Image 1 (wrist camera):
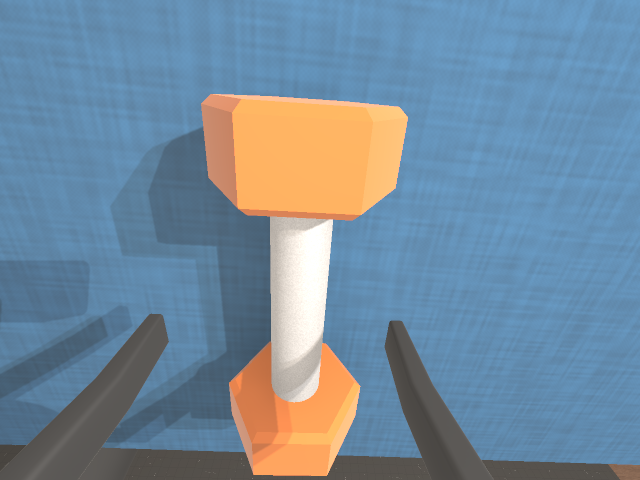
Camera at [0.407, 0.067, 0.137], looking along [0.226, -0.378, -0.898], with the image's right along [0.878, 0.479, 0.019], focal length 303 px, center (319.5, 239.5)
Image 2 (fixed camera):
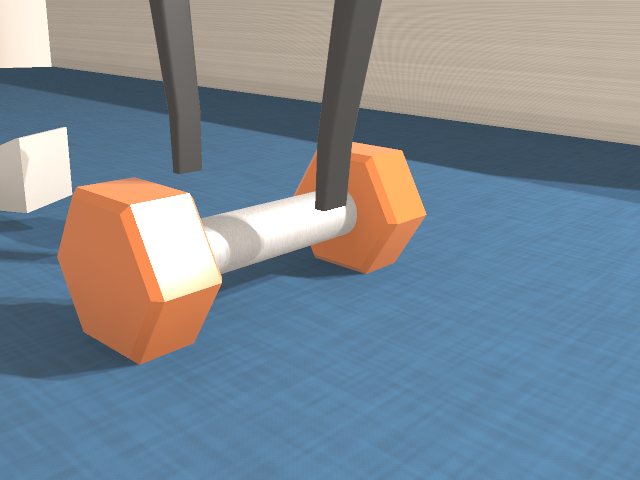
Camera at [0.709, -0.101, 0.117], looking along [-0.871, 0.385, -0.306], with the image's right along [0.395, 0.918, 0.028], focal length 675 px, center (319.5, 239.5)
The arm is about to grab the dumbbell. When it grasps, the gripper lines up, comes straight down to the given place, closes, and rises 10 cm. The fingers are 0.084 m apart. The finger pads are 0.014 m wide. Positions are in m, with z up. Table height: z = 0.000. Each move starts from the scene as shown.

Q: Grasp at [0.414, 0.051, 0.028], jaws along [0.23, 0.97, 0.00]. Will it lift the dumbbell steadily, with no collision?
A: No.

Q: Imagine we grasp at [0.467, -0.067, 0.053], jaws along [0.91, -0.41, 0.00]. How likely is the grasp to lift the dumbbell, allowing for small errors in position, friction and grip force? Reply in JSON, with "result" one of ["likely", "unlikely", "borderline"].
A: {"result": "unlikely"}

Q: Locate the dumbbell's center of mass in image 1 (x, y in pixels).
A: [298, 301]

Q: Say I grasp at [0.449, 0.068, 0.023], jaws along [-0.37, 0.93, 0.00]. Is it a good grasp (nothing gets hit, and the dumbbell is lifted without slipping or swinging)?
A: No

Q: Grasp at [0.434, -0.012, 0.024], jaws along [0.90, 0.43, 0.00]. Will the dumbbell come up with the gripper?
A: Yes.

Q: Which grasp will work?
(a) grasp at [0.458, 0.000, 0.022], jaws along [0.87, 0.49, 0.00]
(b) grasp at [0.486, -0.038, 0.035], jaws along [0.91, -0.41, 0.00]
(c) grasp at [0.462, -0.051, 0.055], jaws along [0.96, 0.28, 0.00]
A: (a)

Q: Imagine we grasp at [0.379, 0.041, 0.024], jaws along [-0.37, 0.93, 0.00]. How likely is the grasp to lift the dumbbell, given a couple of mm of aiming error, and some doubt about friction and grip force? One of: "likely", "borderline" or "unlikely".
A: unlikely

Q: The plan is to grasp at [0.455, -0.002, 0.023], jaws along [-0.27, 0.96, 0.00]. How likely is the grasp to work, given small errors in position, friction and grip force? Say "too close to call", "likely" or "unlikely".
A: unlikely
